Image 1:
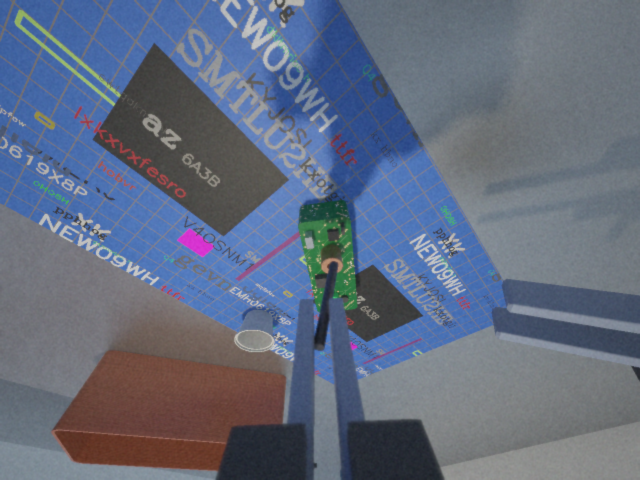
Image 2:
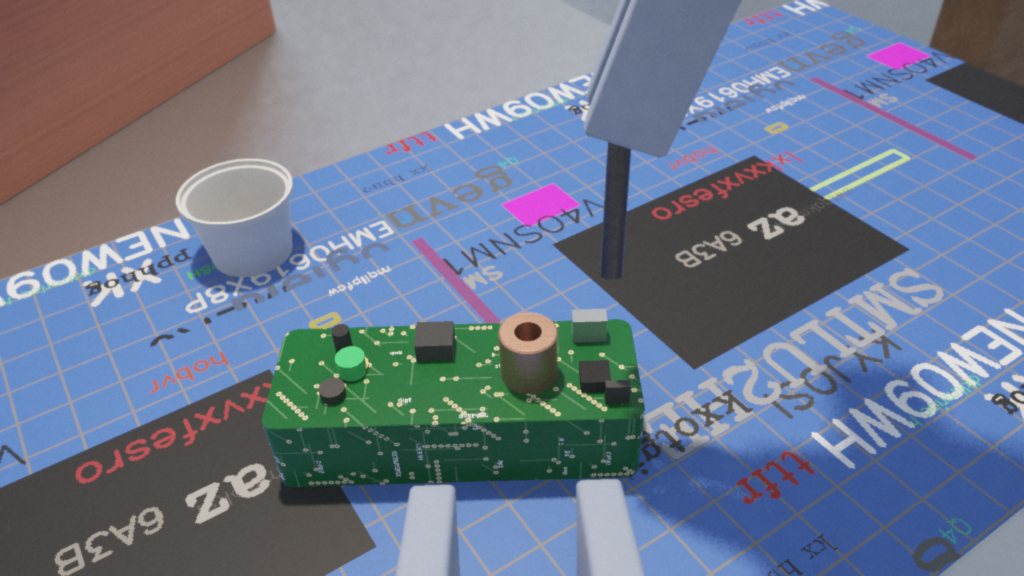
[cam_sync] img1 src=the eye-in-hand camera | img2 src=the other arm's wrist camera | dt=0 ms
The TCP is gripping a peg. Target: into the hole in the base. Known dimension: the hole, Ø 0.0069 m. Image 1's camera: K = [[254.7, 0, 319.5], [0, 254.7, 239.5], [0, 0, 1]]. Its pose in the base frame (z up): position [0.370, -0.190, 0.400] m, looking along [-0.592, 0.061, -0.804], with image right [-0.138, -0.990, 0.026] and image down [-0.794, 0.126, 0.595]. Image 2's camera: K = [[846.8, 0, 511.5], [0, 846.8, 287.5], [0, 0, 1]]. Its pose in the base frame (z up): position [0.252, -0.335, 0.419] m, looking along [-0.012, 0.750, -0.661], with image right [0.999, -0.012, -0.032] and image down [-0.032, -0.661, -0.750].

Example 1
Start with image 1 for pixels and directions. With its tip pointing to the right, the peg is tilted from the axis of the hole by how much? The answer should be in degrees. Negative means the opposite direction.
+11
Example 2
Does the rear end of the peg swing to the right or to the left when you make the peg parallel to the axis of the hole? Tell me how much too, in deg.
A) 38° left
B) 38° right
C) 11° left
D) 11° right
D
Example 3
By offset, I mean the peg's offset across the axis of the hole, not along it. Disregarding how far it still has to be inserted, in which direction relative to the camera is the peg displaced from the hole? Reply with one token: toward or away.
toward
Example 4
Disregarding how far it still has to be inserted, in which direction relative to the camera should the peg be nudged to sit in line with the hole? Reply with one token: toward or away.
away
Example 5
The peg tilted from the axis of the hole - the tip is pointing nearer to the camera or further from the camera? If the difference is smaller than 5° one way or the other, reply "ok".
ok
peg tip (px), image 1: (334, 264)
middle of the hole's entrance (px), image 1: (332, 266)
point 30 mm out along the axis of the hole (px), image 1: (335, 301)
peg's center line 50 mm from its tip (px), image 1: (319, 344)
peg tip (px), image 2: (611, 274)
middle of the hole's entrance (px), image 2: (528, 331)
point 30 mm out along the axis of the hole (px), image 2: (525, 235)
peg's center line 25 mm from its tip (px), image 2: (617, 172)
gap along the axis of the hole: 19 mm
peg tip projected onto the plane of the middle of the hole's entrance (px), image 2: (607, 334)
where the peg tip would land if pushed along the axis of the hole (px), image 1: (331, 243)
